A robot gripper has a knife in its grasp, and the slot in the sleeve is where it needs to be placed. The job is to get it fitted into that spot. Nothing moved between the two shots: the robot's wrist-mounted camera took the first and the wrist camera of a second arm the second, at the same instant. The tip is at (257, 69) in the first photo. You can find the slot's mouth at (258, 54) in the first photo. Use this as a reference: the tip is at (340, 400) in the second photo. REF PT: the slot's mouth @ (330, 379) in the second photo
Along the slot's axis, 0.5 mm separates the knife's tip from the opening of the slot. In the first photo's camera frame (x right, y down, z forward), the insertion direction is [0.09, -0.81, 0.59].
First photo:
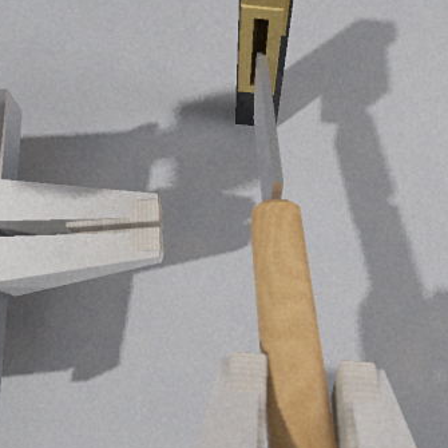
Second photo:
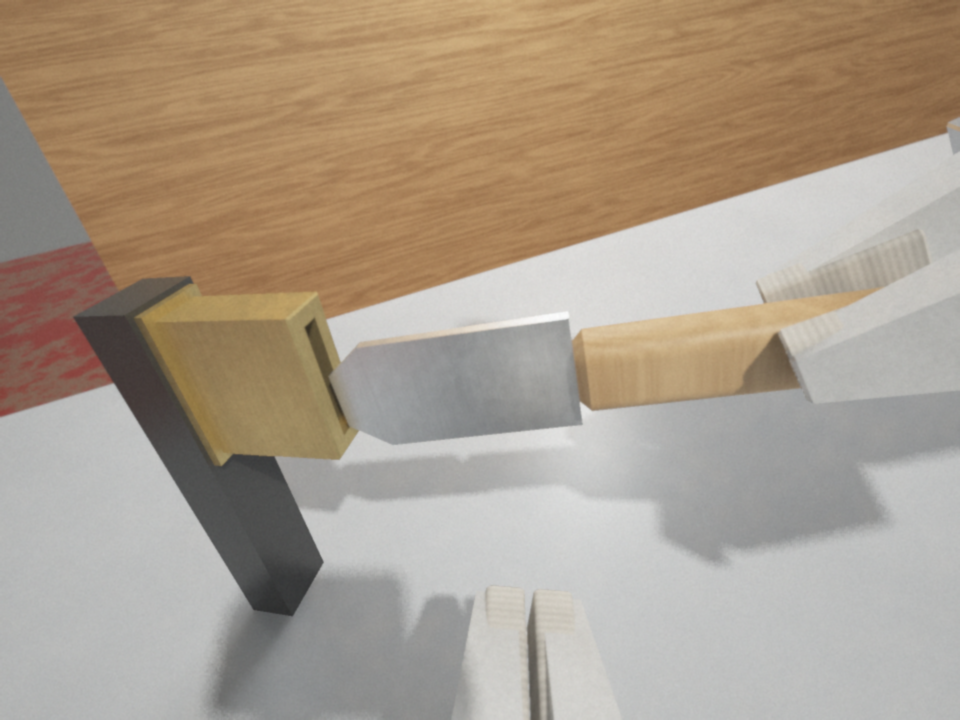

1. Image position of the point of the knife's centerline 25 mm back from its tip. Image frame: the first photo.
(265, 136)
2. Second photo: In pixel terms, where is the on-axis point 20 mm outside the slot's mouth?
(423, 380)
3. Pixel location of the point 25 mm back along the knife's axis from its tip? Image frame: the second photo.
(458, 385)
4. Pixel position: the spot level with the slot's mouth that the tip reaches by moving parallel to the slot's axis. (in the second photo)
(337, 400)
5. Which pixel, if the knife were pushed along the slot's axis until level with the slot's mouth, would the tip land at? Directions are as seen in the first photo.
(257, 68)
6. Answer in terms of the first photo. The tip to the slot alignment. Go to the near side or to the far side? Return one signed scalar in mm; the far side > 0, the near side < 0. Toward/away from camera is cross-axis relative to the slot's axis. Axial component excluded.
-5.3
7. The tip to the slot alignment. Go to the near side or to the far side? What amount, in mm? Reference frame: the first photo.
5.3 mm to the near side
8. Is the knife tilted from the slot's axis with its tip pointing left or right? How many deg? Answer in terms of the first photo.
9° left
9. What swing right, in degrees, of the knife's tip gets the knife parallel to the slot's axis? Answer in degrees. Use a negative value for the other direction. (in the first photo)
9
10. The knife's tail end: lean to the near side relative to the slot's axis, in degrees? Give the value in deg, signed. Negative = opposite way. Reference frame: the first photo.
3
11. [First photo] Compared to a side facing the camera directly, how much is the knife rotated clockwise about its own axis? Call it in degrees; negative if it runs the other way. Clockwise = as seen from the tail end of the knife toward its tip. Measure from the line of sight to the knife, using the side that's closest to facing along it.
8
